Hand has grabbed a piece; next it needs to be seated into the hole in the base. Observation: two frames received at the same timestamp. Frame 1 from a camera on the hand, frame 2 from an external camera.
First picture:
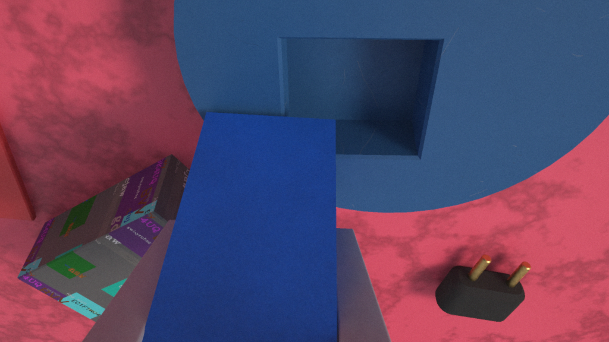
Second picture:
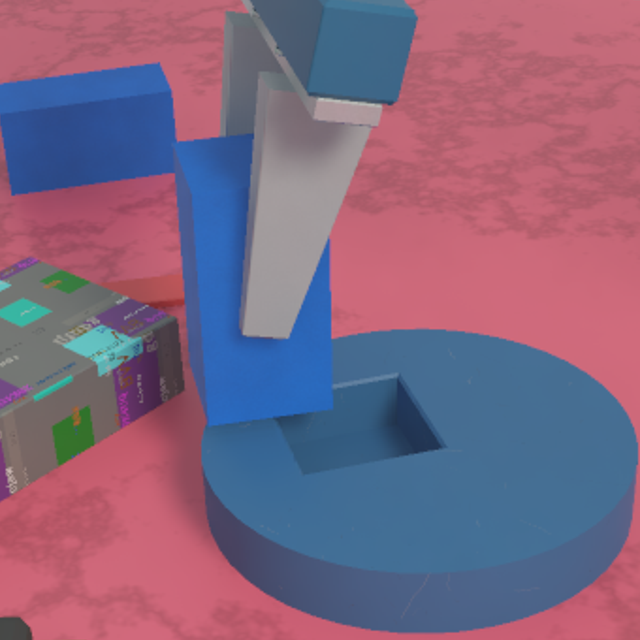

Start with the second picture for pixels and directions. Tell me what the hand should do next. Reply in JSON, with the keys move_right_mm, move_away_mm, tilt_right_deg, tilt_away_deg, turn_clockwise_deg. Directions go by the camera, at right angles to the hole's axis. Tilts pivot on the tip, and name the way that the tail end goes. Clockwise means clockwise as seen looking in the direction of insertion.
{"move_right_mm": 28.6, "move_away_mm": -20.2, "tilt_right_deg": -1, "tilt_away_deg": 0, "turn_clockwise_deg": -3}
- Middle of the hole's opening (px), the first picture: [355, 104]
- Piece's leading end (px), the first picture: [271, 162]
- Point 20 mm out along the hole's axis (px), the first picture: [358, 149]
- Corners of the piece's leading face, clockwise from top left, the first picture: [206, 112], [335, 119], [326, 206], [215, 200]
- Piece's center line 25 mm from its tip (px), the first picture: [263, 220]
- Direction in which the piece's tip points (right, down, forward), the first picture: [0.03, -0.68, 0.73]
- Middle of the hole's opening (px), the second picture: [352, 421]
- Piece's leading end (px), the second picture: [259, 385]
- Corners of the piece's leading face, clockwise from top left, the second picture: [189, 363], [305, 347], [332, 409], [208, 426]
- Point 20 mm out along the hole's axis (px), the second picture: [350, 365]
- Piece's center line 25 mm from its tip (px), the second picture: [255, 316]
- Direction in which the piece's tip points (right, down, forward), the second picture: [0.06, 0.85, 0.53]
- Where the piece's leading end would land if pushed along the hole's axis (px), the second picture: [259, 391]
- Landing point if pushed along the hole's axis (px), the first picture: [271, 158]
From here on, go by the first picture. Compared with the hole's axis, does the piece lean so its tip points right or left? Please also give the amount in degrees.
0°
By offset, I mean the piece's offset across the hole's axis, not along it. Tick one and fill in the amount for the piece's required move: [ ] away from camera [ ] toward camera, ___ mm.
Toward camera, 23.7 mm
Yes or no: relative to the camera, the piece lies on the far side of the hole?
Yes
